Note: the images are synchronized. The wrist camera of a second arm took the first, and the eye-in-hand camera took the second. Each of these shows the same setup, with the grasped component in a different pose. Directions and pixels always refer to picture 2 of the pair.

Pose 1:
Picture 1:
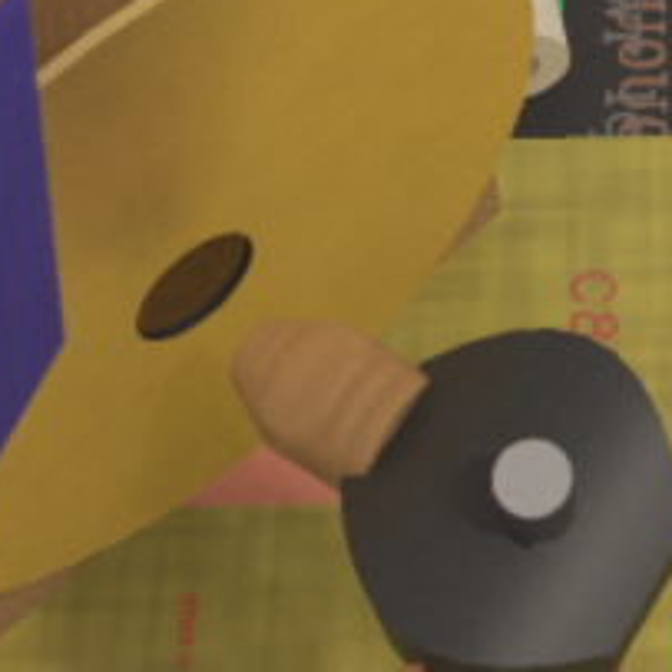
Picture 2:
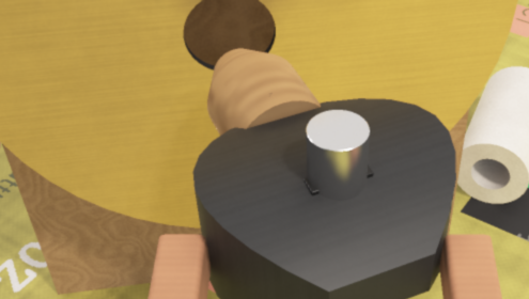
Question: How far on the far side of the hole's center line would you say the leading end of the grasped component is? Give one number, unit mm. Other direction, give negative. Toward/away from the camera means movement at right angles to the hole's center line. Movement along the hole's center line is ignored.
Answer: 0.0
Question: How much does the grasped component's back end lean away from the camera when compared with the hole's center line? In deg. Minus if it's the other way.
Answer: +1
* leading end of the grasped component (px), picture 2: (236, 69)
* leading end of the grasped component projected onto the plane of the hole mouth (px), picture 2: (230, 33)
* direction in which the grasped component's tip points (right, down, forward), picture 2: [-0.42, -0.68, 0.60]

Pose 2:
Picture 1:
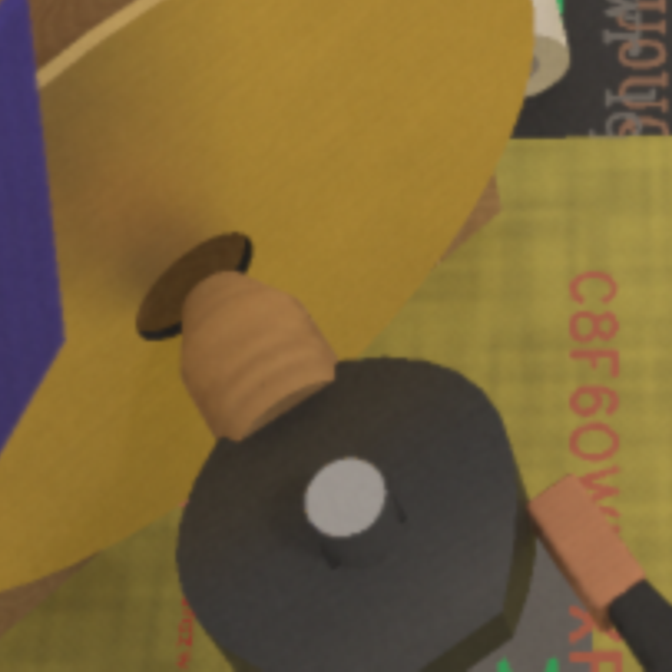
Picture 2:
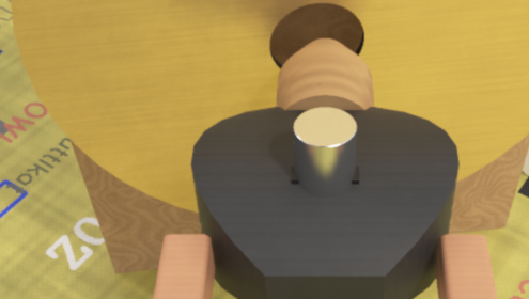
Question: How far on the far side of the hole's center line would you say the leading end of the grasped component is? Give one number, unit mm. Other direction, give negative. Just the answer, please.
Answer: +3.4
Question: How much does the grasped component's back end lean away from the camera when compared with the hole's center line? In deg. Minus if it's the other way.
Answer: -8
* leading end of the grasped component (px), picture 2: (325, 58)
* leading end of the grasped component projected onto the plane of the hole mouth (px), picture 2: (324, 53)
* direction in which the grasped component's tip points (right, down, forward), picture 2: [0.00, -0.74, 0.67]
